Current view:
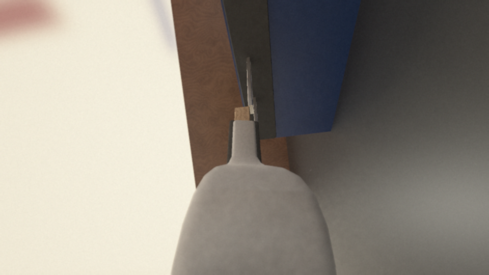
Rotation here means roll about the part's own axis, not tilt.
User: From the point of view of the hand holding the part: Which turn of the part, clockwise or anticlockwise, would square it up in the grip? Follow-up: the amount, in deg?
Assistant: 11 deg clockwise
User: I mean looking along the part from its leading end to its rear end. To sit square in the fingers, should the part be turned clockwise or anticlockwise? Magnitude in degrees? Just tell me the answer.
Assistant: 11 deg anticlockwise
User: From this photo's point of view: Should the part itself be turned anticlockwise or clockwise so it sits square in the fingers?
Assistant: clockwise
